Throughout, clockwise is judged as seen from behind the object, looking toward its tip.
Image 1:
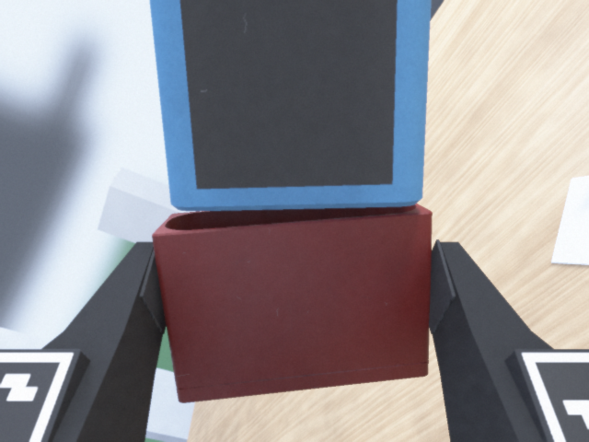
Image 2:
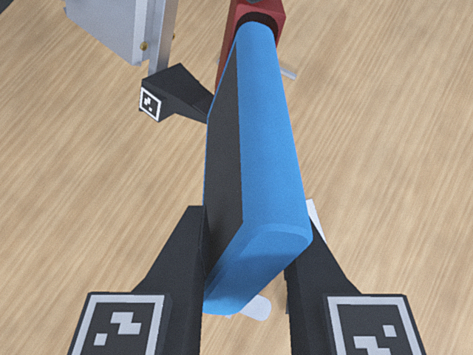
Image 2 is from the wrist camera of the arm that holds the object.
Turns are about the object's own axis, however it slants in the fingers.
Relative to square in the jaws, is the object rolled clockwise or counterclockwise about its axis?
clockwise
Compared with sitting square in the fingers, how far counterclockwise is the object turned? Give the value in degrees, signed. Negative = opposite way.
-21
